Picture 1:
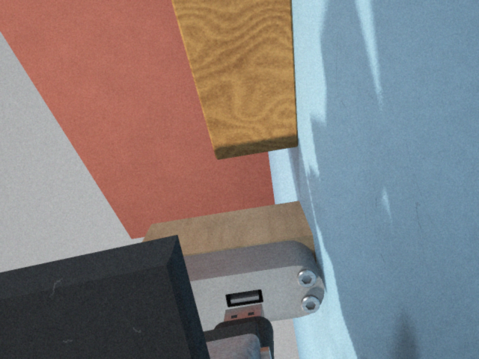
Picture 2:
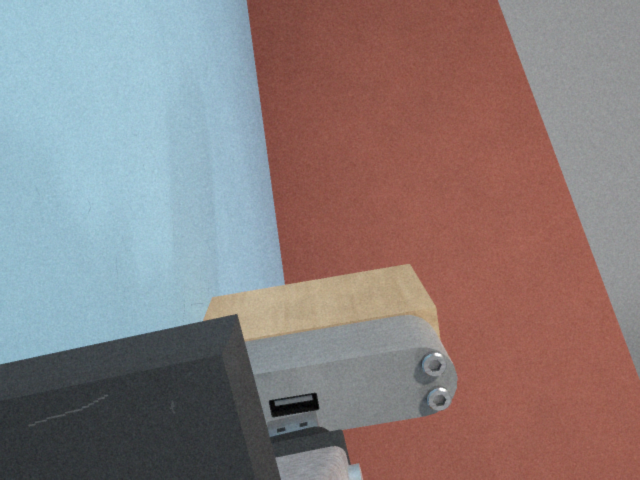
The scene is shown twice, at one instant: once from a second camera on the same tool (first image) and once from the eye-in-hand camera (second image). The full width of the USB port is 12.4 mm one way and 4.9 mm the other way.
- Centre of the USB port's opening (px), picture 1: x=244, y=298
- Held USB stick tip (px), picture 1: x=244, y=312
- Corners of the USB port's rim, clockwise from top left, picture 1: x=225, y=294, x=261, y=289, x=263, y=302, x=227, y=307
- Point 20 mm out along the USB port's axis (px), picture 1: x=244, y=329
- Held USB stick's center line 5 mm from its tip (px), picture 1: x=244, y=320
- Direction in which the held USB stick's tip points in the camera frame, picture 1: [0.07, -0.25, 0.97]
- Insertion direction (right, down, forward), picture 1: [0.02, -0.24, 0.97]
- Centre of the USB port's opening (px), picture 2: x=294, y=405
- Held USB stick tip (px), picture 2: x=293, y=424
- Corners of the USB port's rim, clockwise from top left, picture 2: x=268, y=400, x=316, y=392, x=319, y=409, x=271, y=417
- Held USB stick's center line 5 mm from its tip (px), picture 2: x=294, y=434
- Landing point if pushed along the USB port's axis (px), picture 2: x=293, y=405
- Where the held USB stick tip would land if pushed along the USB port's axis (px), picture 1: x=244, y=298
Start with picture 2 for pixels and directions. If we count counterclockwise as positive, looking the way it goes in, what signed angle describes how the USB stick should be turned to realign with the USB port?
-3°
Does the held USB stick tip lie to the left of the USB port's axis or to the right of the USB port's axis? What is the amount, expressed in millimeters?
Left, 0.1 mm
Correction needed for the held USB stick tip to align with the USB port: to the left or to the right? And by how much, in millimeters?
Right, 0.1 mm
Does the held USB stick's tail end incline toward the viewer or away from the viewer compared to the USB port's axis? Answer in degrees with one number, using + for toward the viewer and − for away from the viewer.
1
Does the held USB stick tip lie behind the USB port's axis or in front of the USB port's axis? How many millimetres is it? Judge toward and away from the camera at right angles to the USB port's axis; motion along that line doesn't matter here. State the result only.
0.0 mm
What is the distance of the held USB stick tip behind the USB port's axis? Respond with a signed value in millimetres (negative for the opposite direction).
0.0
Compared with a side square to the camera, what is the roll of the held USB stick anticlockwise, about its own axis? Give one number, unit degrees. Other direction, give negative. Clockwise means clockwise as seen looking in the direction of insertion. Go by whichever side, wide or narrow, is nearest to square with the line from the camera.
9
